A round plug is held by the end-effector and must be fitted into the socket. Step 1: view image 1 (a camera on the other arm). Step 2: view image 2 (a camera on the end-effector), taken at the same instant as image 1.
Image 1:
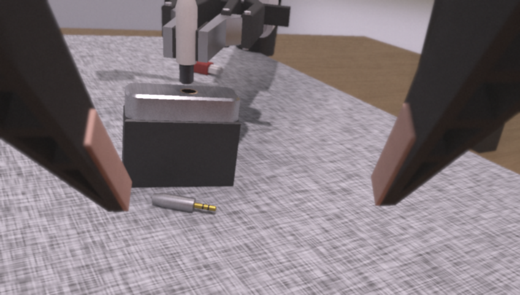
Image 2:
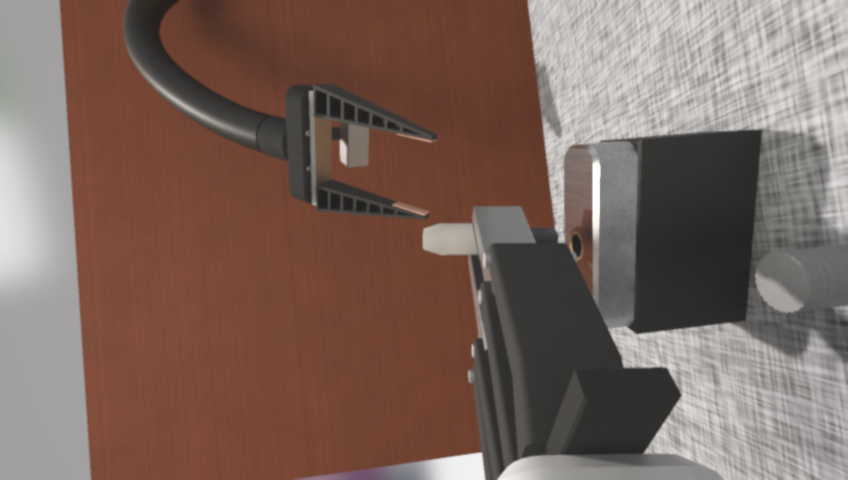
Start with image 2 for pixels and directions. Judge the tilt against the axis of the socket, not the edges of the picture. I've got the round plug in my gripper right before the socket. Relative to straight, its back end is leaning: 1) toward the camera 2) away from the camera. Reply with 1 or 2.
2
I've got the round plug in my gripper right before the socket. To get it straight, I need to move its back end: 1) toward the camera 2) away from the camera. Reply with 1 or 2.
1
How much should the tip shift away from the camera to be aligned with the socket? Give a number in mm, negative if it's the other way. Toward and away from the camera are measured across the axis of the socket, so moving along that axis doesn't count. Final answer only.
-4
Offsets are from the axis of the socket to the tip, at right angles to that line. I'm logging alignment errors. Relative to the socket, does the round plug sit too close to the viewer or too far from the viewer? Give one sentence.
It sits too far from the viewer.
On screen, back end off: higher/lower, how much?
Higher, 5.7°
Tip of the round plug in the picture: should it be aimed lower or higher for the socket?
higher
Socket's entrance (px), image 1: (188, 91)
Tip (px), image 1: (186, 82)
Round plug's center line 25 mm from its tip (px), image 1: (186, 44)
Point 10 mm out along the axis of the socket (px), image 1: (190, 76)
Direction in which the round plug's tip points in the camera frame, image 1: [-0.07, 0.88, 0.46]
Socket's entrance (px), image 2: (576, 245)
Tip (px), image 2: (555, 238)
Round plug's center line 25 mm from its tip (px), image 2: (496, 238)
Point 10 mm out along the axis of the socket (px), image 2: (552, 248)
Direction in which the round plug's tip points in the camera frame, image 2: [1.00, 0.00, 0.03]
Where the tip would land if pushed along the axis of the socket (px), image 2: (571, 236)
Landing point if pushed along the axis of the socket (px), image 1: (185, 93)
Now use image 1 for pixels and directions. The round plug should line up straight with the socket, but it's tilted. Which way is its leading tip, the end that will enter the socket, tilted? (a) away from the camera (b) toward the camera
a
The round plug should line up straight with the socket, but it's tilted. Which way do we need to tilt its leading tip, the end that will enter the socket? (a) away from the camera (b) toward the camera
b
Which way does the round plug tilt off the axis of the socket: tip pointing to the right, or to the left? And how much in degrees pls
3.9° right
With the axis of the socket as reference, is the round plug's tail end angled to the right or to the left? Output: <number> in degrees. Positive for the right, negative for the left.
-3.9
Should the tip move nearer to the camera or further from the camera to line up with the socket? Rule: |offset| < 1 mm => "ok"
Further
